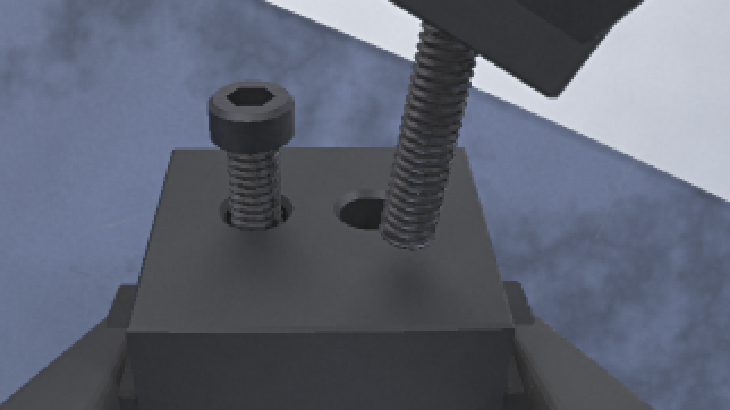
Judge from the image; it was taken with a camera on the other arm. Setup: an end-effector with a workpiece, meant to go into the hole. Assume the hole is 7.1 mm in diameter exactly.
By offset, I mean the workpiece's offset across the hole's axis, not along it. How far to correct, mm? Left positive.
4.0 mm
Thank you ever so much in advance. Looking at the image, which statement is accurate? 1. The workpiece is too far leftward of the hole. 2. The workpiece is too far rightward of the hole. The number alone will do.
2
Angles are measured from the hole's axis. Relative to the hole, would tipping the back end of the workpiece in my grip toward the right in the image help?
No
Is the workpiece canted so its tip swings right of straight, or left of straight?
Left
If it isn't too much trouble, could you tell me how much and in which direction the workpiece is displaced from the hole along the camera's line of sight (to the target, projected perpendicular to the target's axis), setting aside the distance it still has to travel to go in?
8.8 mm toward the camera
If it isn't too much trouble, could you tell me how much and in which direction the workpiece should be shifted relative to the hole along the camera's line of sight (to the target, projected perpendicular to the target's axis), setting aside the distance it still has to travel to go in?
8.8 mm away from the camera
